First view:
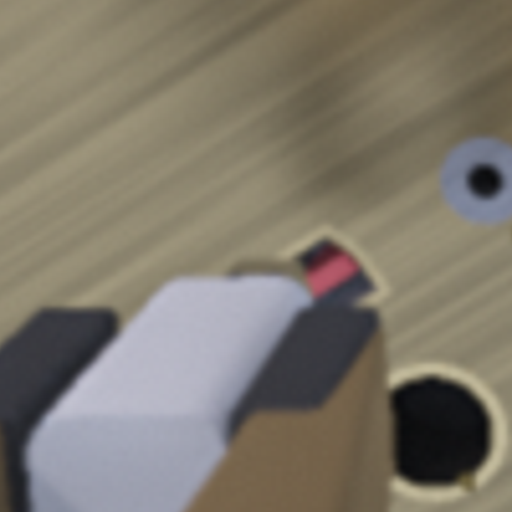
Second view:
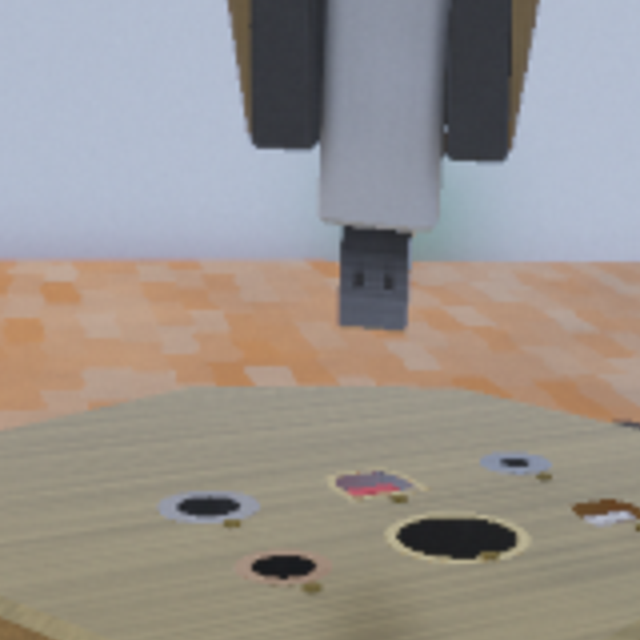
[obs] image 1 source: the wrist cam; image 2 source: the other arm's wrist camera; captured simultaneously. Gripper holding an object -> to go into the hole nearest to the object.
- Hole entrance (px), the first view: [324, 280]
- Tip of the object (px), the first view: [270, 295]
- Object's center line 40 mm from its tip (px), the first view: [134, 490]
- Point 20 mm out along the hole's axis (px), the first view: [273, 355]
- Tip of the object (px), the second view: [373, 324]
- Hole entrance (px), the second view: [372, 483]
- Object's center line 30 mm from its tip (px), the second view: [387, 61]
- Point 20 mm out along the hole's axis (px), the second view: [374, 318]
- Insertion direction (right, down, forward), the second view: [-0.06, 0.94, 0.34]
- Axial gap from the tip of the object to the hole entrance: 18.2 mm
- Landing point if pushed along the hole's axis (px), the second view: [371, 470]
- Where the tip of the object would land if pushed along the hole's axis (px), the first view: [317, 232]
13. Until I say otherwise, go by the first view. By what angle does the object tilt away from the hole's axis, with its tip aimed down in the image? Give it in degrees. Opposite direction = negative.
+1.4
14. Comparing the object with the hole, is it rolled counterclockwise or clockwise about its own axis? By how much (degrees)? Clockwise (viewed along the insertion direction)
Clockwise, 31.8 deg
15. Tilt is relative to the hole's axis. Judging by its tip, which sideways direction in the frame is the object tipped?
Left
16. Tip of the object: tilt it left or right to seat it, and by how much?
Right by 2.0°
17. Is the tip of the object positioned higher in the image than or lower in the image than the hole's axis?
Higher
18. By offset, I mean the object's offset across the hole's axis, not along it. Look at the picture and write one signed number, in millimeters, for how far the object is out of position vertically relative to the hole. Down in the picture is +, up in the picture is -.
-5.3 mm
